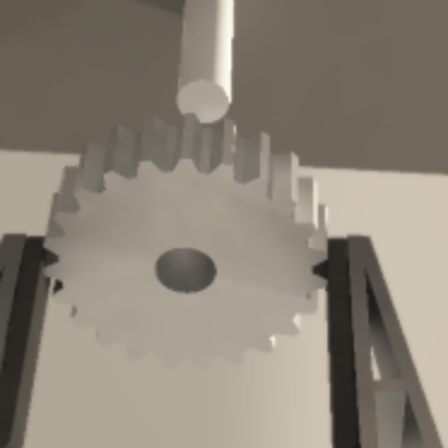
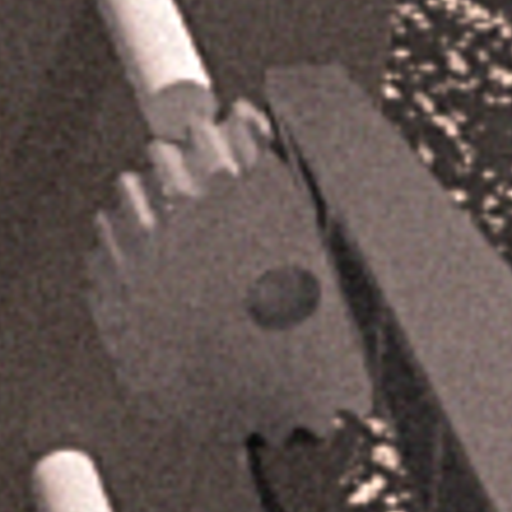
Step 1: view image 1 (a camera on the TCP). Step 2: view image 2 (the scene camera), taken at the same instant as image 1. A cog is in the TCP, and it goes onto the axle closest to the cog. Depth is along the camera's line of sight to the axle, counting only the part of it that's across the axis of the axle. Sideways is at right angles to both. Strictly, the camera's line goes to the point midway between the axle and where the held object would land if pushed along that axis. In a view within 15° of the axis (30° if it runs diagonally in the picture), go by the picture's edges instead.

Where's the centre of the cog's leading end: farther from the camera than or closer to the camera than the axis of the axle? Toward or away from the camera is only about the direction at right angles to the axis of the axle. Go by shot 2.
Farther
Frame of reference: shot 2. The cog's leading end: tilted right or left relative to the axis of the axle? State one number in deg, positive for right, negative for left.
-1
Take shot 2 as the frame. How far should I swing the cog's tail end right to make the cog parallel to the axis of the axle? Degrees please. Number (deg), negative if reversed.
-1
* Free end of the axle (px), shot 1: (203, 101)
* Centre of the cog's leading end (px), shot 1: (189, 224)
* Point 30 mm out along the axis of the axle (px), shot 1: (194, 255)
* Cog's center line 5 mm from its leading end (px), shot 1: (187, 252)
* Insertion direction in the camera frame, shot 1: [0.00, -0.66, 0.75]
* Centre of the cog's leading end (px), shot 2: (258, 247)
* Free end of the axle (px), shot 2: (181, 109)
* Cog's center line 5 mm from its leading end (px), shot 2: (273, 279)
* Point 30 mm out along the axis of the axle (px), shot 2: (259, 290)
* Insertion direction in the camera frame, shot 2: [-0.21, -0.44, 0.87]
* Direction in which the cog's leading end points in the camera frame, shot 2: [-0.23, -0.46, 0.86]
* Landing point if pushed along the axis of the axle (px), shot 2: (200, 115)
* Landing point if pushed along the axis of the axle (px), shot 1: (196, 114)
